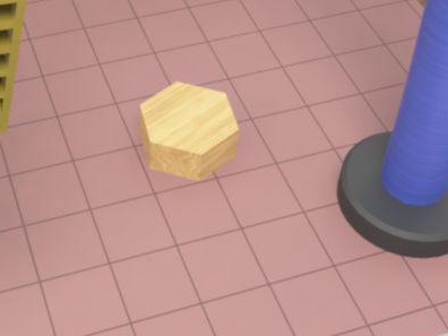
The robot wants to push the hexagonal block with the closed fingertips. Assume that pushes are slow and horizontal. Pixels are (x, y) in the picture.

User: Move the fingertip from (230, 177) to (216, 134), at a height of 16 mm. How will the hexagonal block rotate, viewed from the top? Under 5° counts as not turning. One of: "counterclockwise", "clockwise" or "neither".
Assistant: counterclockwise
